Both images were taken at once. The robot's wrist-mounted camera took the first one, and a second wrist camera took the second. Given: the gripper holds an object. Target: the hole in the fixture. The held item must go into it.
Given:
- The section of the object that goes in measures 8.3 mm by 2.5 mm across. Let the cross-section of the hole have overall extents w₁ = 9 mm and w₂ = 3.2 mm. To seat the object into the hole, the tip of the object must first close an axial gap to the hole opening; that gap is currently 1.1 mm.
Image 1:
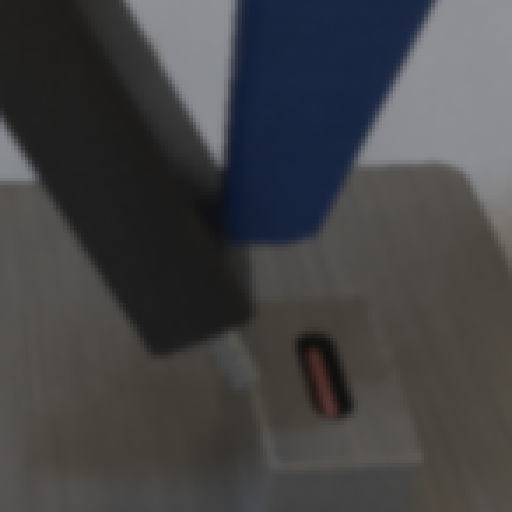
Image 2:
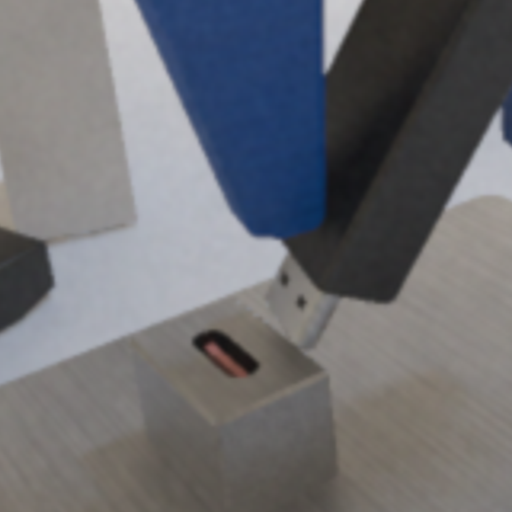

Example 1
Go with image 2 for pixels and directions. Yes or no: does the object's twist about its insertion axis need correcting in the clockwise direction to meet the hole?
No
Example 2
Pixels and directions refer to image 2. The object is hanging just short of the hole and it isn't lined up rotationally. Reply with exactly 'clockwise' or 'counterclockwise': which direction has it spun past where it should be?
clockwise
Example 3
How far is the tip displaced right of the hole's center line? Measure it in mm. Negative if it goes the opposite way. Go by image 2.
6
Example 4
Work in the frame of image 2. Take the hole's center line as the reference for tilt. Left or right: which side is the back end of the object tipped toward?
Right
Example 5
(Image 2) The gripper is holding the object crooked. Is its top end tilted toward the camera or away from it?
away
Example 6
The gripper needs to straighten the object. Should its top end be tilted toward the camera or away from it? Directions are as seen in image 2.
toward
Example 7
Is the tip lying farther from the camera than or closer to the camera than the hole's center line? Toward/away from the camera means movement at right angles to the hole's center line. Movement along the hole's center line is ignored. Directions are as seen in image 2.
farther
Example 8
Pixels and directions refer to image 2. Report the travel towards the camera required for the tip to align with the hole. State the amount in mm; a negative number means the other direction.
1
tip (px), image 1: x=245, y=356
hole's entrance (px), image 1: x=323, y=374
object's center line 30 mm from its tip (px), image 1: x=48, y=29
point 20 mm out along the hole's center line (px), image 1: x=362, y=166
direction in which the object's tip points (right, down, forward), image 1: [0.48, 0.76, 0.44]
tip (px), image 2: x=288, y=324
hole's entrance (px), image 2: x=225, y=353
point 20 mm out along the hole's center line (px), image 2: x=194, y=142
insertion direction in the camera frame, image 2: [0.06, 0.91, 0.41]
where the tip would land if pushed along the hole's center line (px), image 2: x=289, y=334
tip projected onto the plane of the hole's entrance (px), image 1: x=243, y=366
